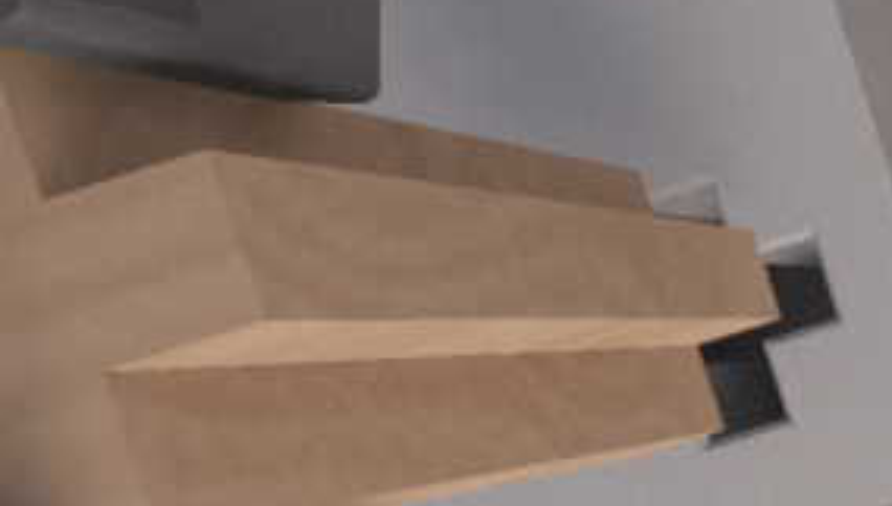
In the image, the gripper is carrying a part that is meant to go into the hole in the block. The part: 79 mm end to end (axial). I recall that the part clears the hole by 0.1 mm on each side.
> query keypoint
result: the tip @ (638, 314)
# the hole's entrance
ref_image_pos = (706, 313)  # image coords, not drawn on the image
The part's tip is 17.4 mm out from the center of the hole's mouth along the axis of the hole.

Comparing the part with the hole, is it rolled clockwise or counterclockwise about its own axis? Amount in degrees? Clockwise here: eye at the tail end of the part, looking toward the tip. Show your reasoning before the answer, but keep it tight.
Across its tip, its midline runs from (594, 184) to (681, 443)
Matched to the hole, that would run from (594, 184) to (681, 443)
So it's rolled about 0°
Final answer: 0°

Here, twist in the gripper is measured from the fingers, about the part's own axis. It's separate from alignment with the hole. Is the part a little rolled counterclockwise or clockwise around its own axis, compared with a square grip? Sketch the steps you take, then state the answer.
Across its tip, its midline runs from (594, 184) to (681, 443)
Square in the fingers, that would run from (637, 178) to (638, 449)
So it's rolled about 18° counterclockwise
Final answer: Counterclockwise

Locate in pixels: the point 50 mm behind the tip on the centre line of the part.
(330, 313)

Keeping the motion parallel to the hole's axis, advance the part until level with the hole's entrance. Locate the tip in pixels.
(705, 313)

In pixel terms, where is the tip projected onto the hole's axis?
(638, 314)

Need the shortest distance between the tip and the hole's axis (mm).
0.1 mm
